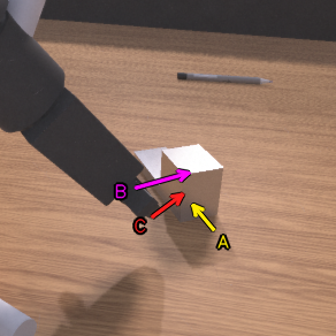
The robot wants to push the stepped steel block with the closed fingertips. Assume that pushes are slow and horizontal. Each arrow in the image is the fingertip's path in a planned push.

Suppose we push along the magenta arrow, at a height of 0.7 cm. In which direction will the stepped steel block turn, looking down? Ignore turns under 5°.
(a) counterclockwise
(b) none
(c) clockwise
c
